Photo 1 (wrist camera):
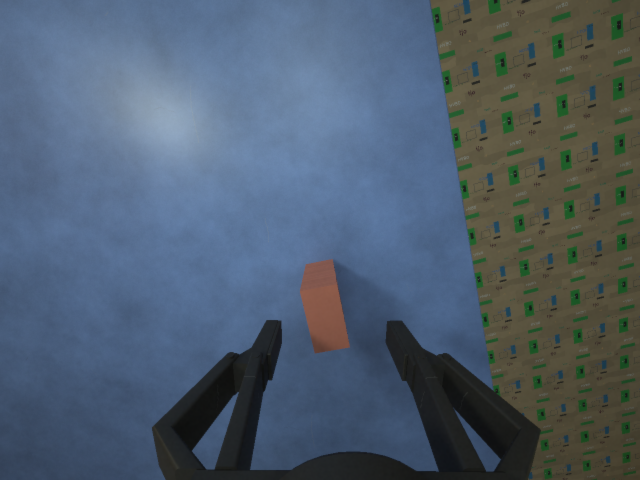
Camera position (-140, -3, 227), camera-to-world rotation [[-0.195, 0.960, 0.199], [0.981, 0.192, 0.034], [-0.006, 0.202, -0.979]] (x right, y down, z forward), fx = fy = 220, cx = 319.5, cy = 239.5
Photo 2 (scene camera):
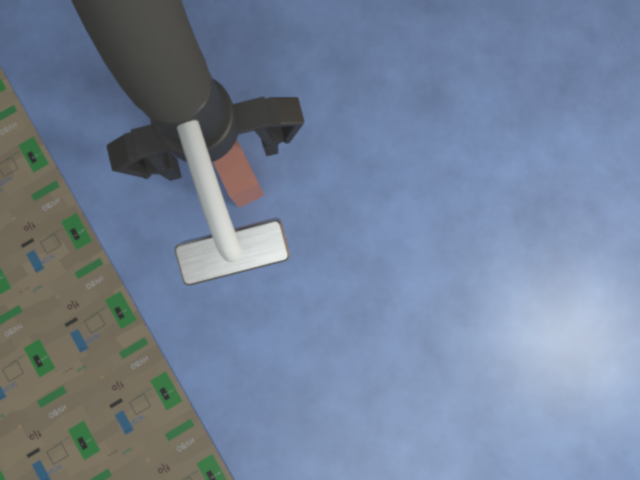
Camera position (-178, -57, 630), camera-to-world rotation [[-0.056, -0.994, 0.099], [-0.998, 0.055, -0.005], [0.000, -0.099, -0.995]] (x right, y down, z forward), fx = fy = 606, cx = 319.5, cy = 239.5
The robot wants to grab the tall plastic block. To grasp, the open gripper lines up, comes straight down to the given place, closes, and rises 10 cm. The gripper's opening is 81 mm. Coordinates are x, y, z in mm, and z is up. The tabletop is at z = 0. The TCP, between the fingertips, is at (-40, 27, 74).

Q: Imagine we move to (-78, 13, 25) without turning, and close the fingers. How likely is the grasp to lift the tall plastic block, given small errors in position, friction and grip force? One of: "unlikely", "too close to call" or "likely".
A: too close to call

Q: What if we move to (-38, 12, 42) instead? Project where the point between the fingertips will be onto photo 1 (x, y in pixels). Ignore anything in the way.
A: (315, 309)

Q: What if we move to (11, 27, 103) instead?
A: (320, 422)

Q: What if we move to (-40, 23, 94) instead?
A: (329, 348)

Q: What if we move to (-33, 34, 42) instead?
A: (337, 318)
